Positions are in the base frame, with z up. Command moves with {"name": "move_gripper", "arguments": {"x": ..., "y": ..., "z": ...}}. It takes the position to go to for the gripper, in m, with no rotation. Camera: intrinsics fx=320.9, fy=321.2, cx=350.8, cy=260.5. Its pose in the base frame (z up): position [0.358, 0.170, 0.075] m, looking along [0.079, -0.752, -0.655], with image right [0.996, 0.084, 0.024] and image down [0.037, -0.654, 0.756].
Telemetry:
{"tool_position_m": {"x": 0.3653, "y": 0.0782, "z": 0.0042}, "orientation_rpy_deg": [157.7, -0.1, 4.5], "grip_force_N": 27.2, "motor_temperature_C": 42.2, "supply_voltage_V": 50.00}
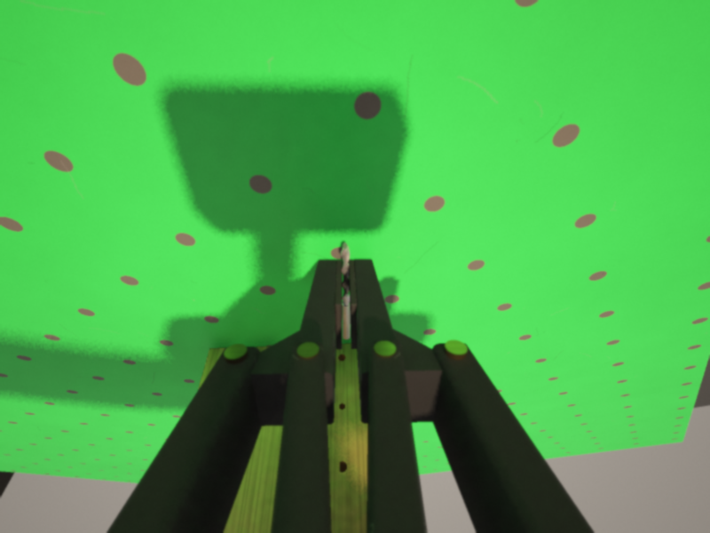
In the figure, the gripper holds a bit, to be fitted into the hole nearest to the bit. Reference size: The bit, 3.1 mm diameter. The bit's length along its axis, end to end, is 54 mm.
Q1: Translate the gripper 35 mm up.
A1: {"name": "move_gripper", "arguments": {"x": 0.3653, "y": 0.0782, "z": 0.0392}}
